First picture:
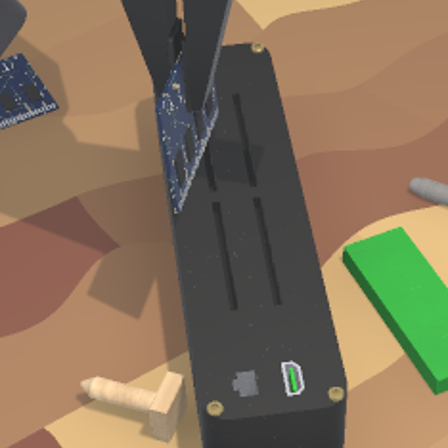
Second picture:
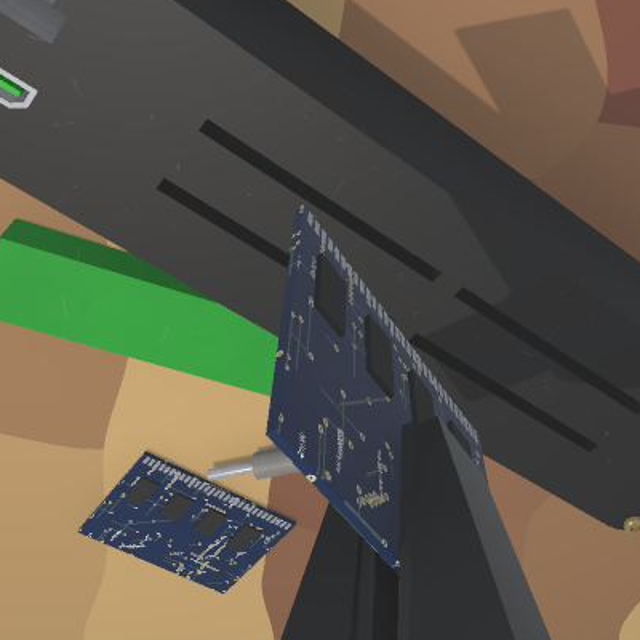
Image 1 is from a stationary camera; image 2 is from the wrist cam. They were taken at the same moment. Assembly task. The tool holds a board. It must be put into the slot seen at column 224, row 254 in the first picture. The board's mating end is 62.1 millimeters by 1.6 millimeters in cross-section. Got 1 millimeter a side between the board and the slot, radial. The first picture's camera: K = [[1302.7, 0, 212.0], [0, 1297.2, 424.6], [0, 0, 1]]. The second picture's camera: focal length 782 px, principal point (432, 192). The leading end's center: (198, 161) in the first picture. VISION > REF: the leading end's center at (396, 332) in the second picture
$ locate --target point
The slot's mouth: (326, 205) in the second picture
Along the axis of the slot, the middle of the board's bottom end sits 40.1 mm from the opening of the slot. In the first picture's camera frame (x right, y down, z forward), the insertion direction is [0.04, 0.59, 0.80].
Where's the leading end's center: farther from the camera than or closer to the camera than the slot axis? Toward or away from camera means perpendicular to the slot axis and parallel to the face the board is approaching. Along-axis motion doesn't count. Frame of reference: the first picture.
farther
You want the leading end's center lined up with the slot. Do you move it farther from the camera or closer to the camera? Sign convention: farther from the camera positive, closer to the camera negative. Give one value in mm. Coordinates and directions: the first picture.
-14
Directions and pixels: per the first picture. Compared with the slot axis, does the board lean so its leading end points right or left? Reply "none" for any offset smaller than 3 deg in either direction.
right
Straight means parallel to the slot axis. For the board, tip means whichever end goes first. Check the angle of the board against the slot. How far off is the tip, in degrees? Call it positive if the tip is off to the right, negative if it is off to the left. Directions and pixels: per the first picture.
+4°
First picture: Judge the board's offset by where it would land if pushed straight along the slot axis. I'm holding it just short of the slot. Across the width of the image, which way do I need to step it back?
To the right.
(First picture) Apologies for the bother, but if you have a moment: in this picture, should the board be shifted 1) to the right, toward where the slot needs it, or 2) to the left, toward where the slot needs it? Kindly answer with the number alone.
1
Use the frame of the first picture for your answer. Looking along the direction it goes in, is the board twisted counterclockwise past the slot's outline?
No.
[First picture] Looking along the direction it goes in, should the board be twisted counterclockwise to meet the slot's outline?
Yes.
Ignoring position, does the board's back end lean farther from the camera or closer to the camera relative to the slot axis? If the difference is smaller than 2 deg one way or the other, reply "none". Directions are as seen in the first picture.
none
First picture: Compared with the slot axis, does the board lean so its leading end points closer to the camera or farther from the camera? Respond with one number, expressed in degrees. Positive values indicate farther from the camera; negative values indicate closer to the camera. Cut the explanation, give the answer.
-1
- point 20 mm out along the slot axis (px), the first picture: (223, 220)
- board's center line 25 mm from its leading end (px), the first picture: (189, 112)
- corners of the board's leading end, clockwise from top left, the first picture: (214, 113), (218, 113), (180, 212), (176, 212)
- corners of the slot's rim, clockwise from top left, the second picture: (207, 118), (441, 272), (432, 282), (198, 130)
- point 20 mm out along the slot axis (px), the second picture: (317, 255)
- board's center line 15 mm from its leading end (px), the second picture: (400, 387)
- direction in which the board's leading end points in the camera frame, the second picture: [-0.09, -0.46, 0.88]
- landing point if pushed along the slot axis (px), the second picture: (399, 217)
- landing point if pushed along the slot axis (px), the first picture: (202, 231)
